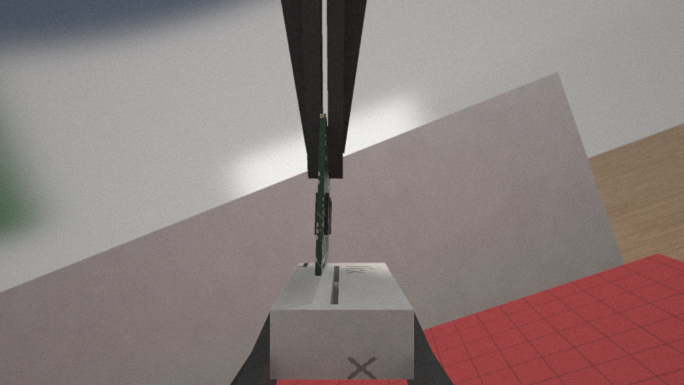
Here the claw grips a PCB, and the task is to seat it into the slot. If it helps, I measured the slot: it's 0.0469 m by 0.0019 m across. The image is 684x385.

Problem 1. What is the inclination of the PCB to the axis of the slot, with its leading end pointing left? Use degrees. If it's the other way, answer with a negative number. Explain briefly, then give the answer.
Leading end at [322, 266]
30 mm back along its center line: [325, 171]
If it were straight, that would be at [322, 170]
The difference has a component of 2.7 px right
At about 3.17 px/mm, that's 2.7 / 3.17 = 0.9 mm
Its rear end leans asin(0.9 / 30) = 2° that way, so its leading end points left
Answer: 2
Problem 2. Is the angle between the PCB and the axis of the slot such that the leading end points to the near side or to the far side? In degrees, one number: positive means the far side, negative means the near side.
-6
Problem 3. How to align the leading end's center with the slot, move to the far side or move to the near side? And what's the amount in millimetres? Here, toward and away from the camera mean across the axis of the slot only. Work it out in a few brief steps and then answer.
Leading end at [322, 266], slot at [335, 281]
Gap along the axis ≈ 3.8 mm
Pushed straight in, it lands at [322, 279]
Its miss has a component of 2.1 px to the far side
Scale that way ≈ 0.77 px/mm
Offset = 2.1 / 0.77 = 2.7 mm
Answer: near side, 2.7 mm
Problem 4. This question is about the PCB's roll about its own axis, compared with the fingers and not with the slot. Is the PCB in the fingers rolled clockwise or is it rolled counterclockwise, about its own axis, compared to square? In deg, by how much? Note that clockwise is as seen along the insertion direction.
0°
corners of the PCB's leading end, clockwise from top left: [323, 260], [328, 260], [321, 276], [314, 275]
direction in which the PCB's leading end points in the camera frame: [-0.03, 0.99, -0.10]
